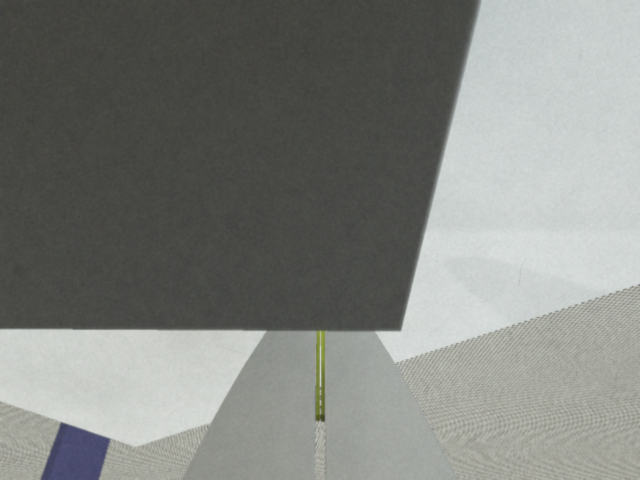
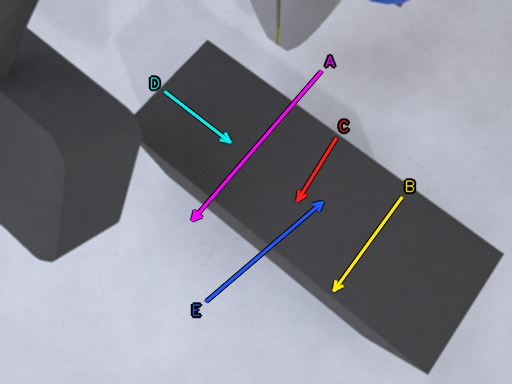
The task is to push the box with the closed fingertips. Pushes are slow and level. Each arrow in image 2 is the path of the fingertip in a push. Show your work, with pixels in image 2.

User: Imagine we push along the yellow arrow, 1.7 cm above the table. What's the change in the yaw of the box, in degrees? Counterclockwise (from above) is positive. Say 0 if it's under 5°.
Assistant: Center of mass: (294, 205)
Path: (401, 197) to (334, 290)
Looking along the push, its line passes 4.4 cm left of the center of mass.
Pushing on the left turns it clockwise.
Answer: -33
